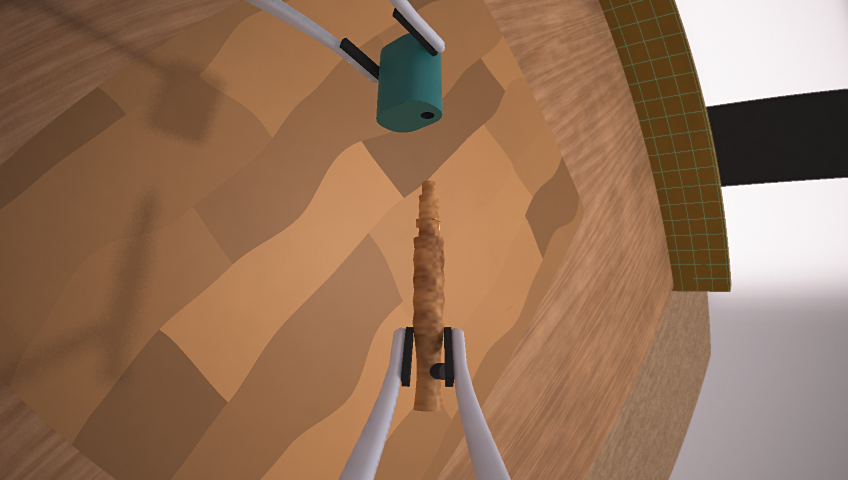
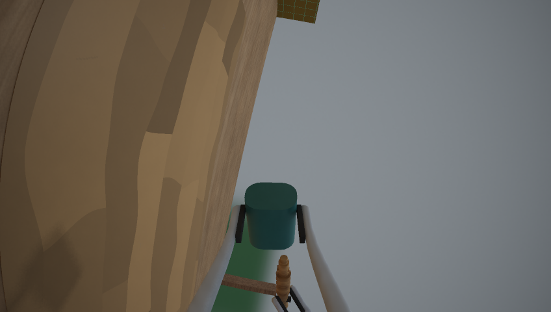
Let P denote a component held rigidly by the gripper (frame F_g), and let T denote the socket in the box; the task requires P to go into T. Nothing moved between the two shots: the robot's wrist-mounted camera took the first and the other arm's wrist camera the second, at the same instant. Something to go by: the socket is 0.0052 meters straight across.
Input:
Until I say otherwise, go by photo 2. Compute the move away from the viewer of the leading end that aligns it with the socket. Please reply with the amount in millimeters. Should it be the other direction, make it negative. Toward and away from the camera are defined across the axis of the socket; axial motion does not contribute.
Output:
0
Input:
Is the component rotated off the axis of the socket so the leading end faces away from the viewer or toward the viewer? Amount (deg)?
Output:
0°
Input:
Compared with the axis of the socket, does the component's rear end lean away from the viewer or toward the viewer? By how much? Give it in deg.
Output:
0°
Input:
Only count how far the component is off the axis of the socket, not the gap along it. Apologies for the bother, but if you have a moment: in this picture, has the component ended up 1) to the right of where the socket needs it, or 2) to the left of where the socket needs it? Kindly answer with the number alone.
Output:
1
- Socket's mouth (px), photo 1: (427, 115)
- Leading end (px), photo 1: (429, 182)
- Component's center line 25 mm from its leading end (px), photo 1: (428, 253)
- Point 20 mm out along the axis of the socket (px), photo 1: (427, 164)
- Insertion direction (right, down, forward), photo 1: [0.00, -0.97, 0.24]
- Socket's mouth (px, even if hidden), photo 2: (283, 231)
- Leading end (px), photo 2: (283, 257)
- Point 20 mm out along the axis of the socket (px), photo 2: (282, 251)
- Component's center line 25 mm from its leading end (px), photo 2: (283, 276)
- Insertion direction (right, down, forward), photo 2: [-0.01, -0.80, -0.59]
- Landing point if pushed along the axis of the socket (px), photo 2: (284, 231)
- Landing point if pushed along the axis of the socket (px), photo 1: (429, 115)
